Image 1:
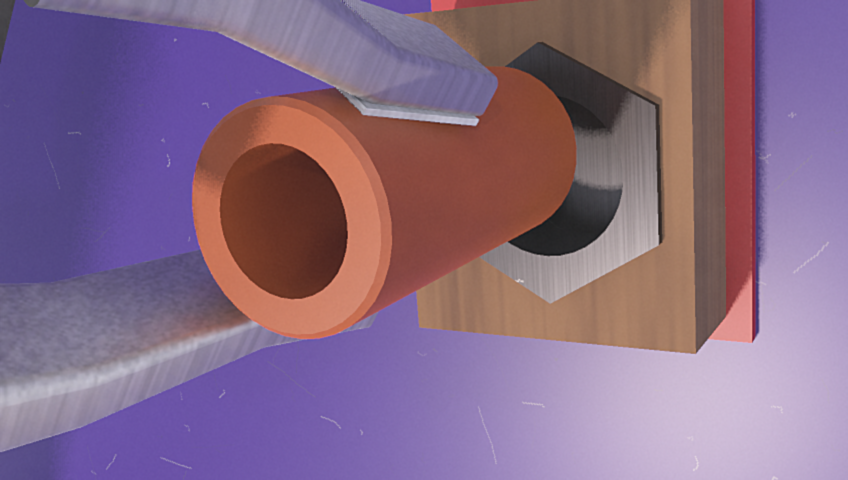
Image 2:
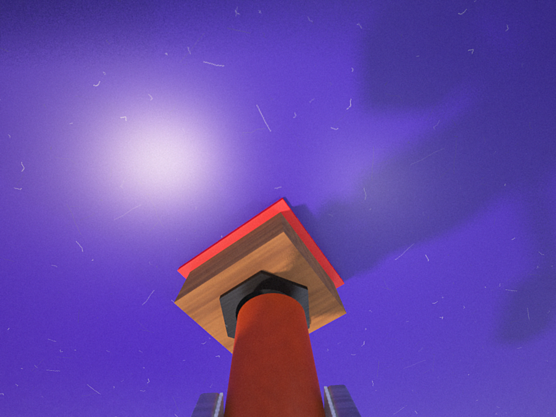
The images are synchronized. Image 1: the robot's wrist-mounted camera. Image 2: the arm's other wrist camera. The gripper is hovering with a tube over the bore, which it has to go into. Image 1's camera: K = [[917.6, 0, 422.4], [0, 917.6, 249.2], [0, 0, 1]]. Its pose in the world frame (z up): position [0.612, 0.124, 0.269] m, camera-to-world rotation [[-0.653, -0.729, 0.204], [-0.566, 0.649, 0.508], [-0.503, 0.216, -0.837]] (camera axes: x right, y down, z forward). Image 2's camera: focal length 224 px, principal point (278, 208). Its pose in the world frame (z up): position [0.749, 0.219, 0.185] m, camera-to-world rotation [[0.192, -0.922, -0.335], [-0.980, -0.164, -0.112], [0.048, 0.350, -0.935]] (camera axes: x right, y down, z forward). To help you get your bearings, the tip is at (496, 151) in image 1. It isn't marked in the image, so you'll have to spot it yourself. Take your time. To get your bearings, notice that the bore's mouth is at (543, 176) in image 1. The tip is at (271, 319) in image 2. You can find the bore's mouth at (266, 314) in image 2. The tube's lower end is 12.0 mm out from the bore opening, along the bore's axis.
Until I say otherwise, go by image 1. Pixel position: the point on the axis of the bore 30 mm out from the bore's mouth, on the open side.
(482, 200)
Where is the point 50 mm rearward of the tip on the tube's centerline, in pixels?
(369, 193)
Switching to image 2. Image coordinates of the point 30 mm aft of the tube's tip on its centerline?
(273, 383)
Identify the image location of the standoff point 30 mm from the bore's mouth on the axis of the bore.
(266, 366)
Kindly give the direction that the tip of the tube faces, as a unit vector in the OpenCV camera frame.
[-0.05, -0.37, 0.93]
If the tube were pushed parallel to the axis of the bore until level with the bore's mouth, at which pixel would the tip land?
(271, 302)
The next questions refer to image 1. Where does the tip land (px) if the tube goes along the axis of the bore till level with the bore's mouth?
(520, 144)
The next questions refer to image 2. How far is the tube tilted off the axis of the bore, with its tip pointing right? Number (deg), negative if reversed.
0
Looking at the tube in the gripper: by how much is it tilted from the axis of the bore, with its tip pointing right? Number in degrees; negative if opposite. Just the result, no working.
0
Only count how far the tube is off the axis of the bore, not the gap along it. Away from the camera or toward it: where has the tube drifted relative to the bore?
Toward it
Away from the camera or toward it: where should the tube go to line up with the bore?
Away from it
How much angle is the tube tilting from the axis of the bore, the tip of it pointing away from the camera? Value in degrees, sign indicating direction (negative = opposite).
-1
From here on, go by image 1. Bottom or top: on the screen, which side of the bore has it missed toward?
top
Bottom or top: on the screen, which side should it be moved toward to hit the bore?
bottom
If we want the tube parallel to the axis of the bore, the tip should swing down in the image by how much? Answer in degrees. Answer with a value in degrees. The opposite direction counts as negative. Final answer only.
1
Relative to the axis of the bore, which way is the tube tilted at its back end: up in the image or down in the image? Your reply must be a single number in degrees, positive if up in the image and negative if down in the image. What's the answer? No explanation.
-1
